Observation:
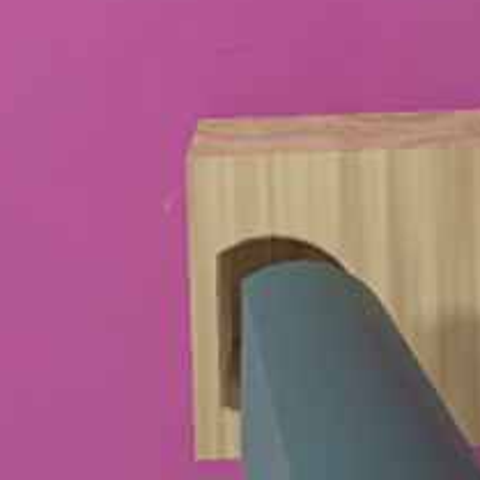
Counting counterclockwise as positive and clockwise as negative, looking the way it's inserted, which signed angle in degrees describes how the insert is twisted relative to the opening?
-3°

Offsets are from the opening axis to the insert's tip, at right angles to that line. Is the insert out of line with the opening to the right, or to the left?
right

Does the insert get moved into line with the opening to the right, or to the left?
left

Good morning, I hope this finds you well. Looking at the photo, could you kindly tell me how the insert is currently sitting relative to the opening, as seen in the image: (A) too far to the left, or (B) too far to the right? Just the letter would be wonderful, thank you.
B

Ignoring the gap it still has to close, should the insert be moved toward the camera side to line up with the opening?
No

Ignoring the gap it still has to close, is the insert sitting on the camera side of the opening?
Yes

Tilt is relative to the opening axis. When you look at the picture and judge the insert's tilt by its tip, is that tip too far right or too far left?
The tip is too far left.
